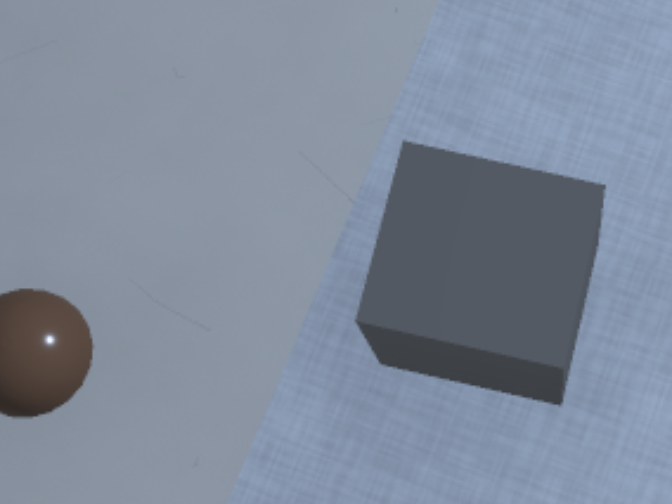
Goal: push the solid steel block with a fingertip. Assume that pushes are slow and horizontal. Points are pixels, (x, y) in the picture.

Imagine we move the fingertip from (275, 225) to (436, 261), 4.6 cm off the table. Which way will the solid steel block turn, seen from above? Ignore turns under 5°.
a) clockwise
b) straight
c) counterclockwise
b

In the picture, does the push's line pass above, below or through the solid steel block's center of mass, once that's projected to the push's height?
Through it

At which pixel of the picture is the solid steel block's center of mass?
(486, 280)
